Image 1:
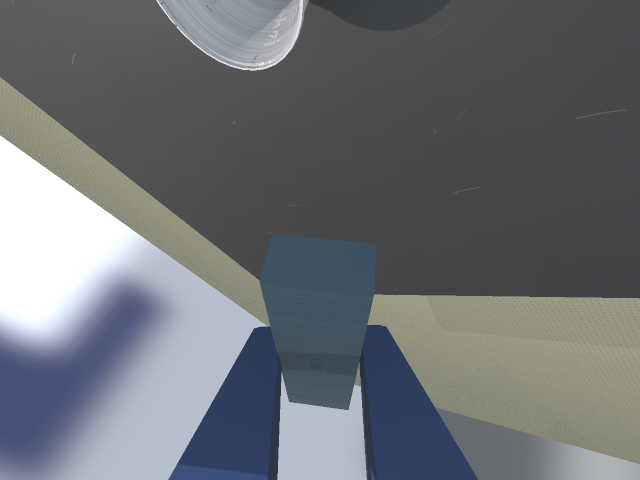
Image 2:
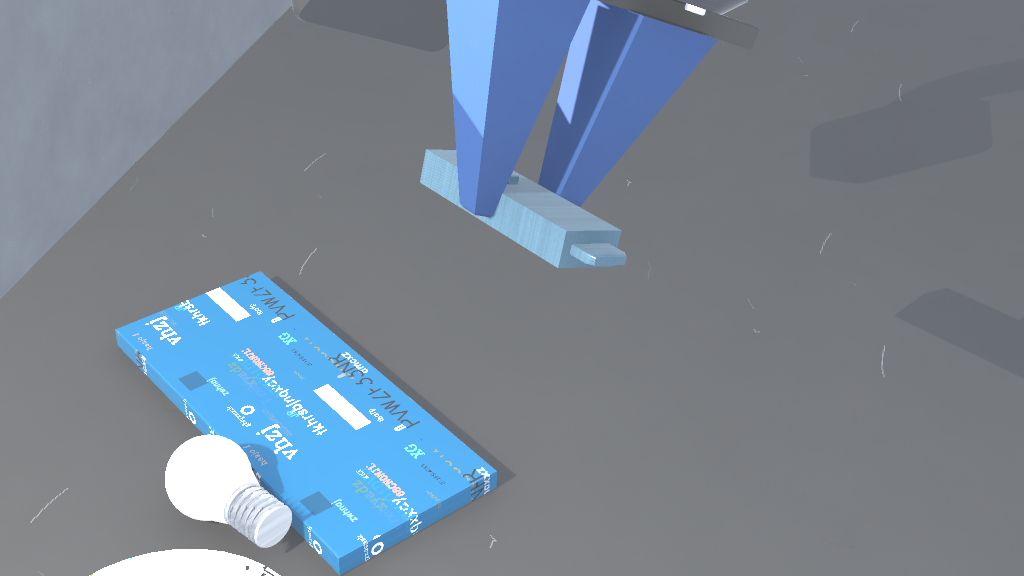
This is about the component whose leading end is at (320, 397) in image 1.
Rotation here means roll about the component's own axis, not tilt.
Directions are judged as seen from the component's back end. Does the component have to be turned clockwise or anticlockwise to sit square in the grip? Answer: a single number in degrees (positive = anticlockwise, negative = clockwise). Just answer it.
+8.1
